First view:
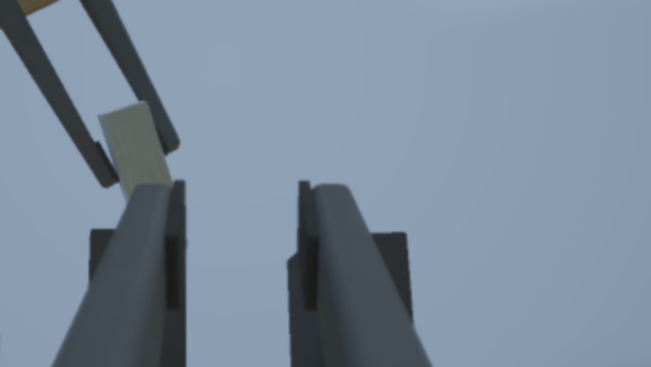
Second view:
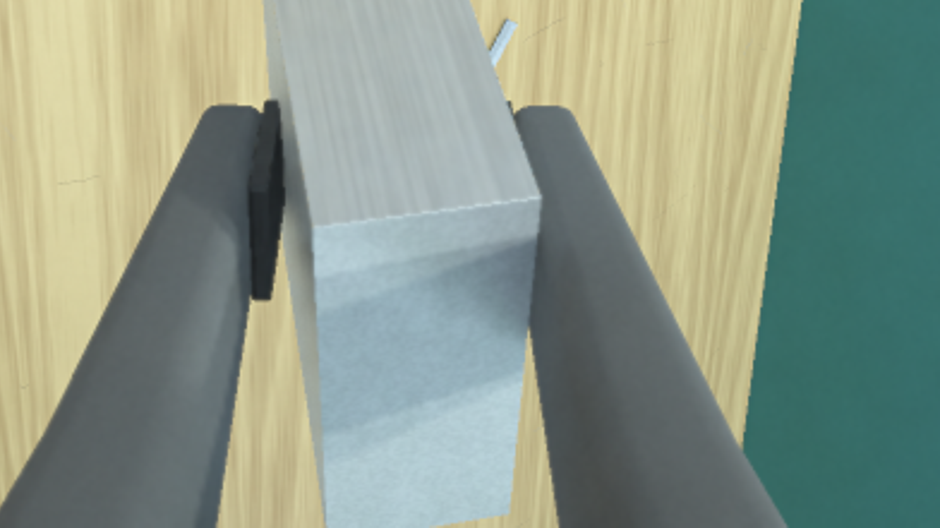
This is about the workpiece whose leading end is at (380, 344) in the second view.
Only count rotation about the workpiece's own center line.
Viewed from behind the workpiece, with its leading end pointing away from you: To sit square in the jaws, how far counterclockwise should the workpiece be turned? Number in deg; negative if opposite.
-10.3

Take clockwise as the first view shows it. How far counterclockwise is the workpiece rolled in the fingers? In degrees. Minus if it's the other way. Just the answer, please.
-10.3

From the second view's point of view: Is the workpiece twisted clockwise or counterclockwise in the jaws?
Counterclockwise
